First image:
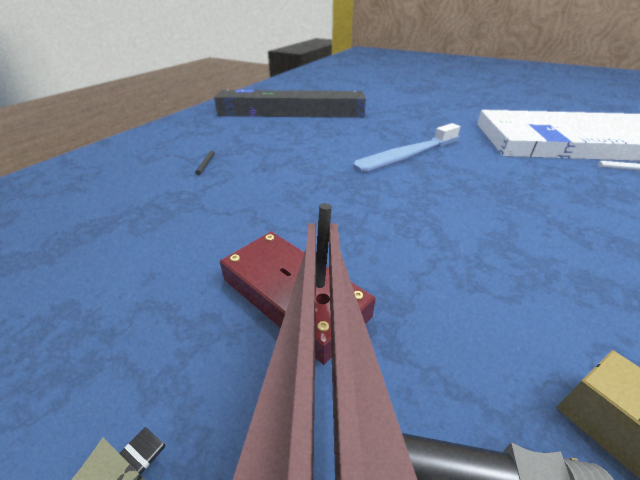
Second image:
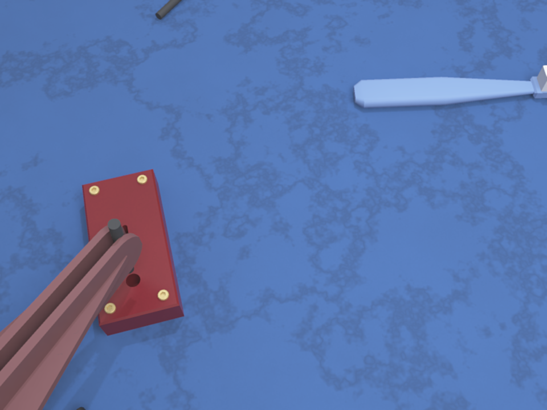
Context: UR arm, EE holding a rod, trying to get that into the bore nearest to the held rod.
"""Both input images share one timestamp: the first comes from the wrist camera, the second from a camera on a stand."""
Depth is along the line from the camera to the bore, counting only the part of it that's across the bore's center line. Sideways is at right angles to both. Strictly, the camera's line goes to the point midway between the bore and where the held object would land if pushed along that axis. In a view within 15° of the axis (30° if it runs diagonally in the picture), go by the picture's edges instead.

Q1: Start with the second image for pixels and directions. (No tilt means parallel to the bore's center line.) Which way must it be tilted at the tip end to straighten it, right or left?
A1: right

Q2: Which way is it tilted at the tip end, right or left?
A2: left

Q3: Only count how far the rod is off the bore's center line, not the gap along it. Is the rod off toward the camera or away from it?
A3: away

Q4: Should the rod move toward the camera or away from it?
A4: toward

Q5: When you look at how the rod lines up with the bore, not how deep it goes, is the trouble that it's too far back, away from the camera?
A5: Yes
